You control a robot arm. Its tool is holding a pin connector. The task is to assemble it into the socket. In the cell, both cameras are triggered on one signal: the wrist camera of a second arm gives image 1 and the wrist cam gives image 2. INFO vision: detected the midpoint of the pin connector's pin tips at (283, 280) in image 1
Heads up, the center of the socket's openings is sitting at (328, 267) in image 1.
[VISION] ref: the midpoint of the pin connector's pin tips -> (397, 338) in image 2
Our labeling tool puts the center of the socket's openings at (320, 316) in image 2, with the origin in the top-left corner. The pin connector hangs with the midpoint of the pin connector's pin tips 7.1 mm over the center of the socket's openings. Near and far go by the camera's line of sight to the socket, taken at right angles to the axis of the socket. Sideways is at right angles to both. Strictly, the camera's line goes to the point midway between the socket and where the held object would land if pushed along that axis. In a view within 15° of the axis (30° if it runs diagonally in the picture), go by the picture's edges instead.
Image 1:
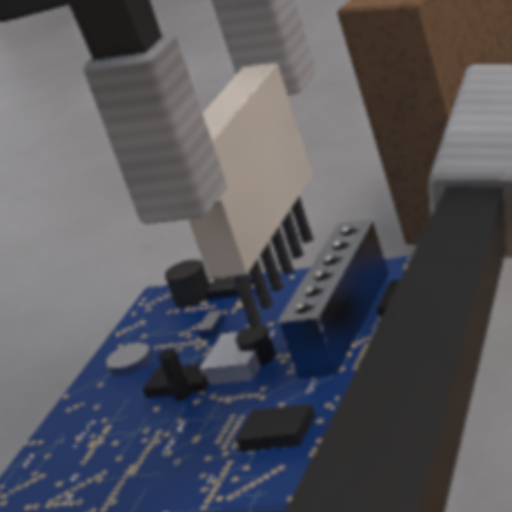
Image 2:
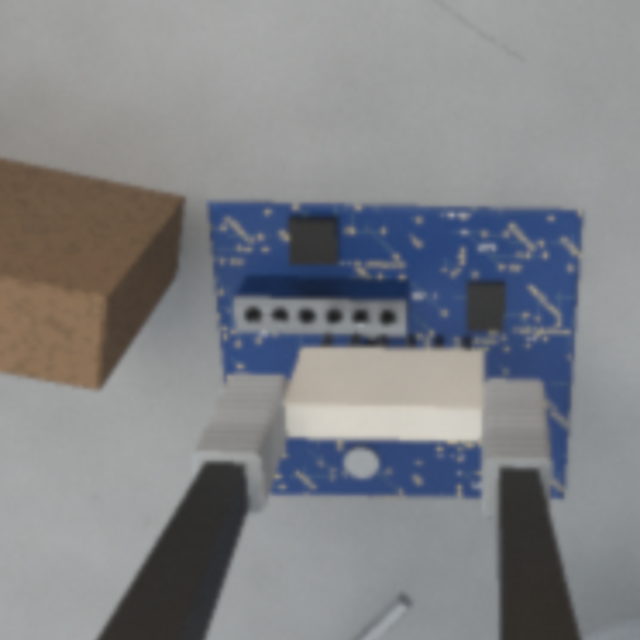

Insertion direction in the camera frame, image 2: [-0.01, -0.46, 0.89]
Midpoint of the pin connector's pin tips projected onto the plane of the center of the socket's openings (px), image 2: (400, 322)
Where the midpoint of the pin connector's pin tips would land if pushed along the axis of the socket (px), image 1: (295, 316)
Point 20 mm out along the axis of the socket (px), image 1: (295, 167)

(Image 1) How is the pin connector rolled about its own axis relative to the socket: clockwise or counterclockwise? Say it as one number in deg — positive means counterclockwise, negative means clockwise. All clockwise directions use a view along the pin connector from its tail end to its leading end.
0

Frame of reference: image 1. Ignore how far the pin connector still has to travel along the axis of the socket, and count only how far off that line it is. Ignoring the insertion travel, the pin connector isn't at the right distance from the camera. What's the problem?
It's too close to the camera.

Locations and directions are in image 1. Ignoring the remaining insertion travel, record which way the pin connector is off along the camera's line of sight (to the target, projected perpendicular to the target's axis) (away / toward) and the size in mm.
Toward, 13 mm
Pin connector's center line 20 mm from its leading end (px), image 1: (246, 173)
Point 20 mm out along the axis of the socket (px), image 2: (305, 363)
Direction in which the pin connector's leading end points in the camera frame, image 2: [-0.01, -0.46, 0.89]
